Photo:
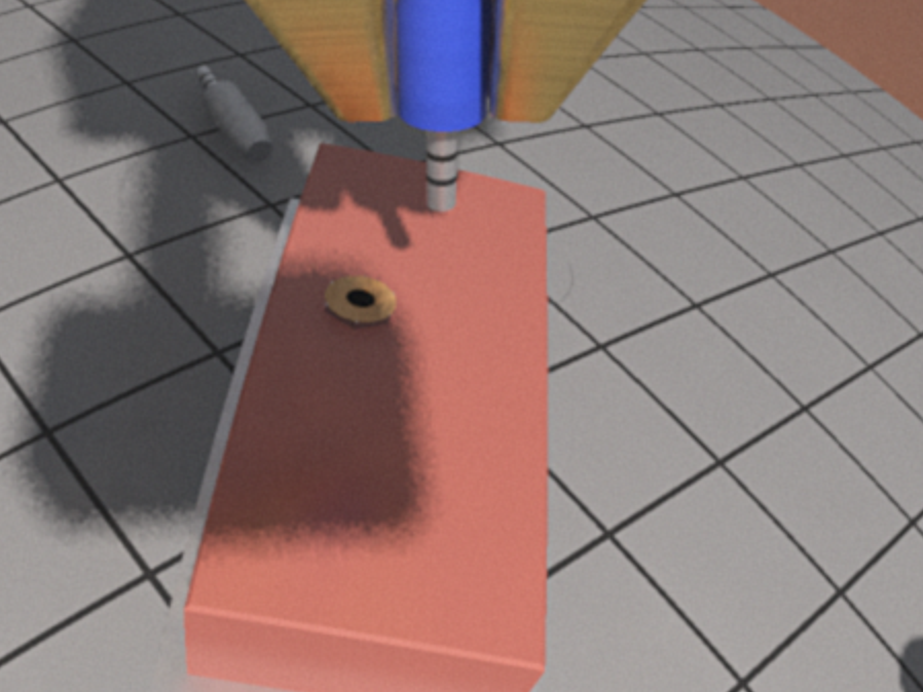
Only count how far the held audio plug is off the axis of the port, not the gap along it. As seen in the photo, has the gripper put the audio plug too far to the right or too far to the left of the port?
It has put it too far to the right.
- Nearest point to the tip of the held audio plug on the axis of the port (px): [386, 180]

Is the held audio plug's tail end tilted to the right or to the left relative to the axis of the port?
Left
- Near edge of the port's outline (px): [358, 307]

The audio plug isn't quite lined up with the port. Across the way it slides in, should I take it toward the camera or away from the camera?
away
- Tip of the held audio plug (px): [441, 206]
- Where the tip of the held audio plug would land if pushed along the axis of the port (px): [408, 323]
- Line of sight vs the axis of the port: 50°
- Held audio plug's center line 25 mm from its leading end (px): [443, 24]

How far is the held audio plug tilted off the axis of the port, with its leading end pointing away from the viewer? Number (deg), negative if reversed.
+3

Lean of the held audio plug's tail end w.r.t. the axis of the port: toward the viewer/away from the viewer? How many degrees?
Toward, 3°
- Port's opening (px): [360, 298]
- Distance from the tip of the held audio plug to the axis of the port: 7.8 mm
